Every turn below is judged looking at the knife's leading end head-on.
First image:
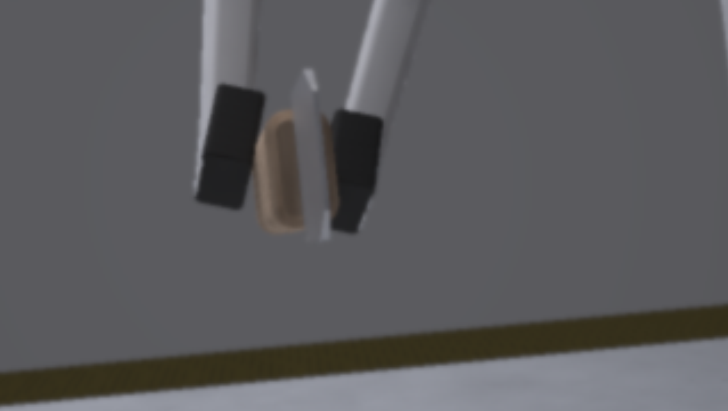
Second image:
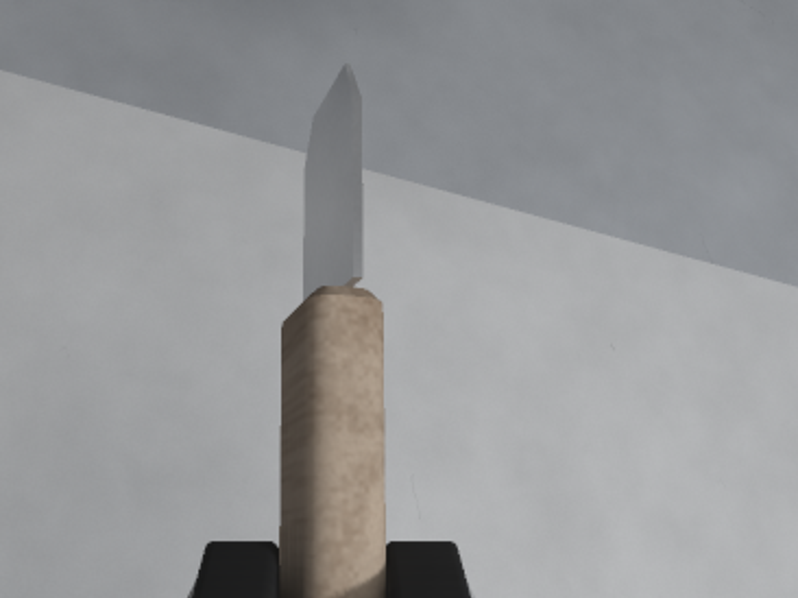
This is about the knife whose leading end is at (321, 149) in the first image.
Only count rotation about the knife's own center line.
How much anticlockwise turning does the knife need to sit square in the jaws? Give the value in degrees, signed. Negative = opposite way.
-17
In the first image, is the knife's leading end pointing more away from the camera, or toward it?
Toward
